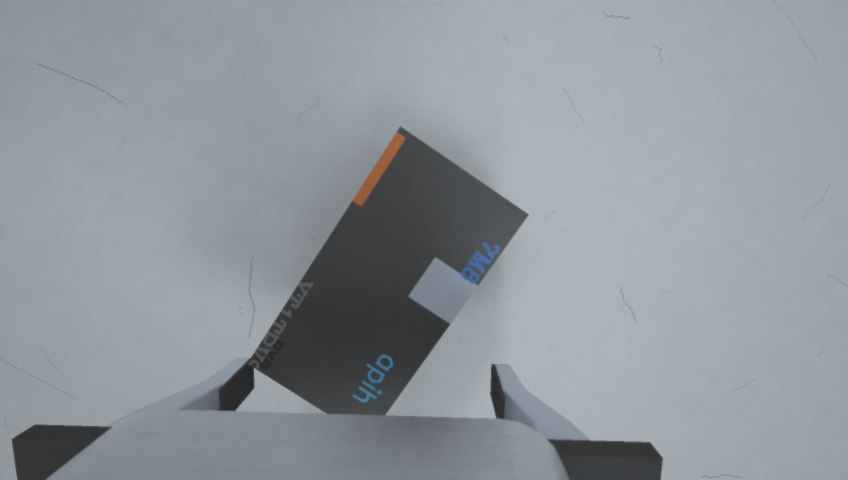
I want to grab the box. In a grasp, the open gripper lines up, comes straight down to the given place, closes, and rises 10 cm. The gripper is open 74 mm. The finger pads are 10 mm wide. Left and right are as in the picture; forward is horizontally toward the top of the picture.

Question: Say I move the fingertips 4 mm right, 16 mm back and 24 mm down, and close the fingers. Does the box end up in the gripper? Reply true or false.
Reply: false

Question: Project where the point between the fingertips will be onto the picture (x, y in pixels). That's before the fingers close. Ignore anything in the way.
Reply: (392, 388)

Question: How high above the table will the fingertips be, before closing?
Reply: 21 mm
